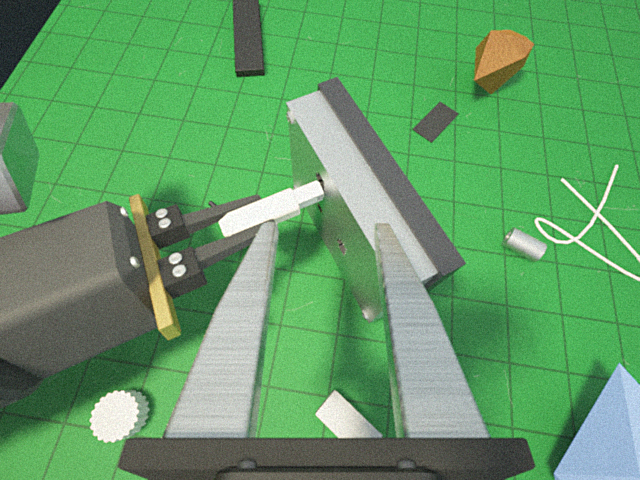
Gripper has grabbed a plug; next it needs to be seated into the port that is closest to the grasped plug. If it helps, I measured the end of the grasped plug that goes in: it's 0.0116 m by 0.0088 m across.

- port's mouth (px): (321, 182)
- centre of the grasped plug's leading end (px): (321, 190)
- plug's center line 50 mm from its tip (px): (235, 225)
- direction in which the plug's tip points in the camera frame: [0.92, -0.39, 0.10]
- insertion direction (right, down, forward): [0.89, -0.41, 0.20]
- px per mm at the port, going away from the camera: 0.5
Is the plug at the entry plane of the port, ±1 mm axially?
yes
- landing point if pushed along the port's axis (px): (322, 190)
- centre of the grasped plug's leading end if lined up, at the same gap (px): (319, 183)
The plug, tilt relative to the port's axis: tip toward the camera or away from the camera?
toward
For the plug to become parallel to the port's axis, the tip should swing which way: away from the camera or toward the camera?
away
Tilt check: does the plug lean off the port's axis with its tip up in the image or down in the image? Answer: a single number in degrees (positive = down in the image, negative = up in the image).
+1
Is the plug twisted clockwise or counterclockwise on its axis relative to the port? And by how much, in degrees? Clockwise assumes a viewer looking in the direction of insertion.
clockwise, 10°
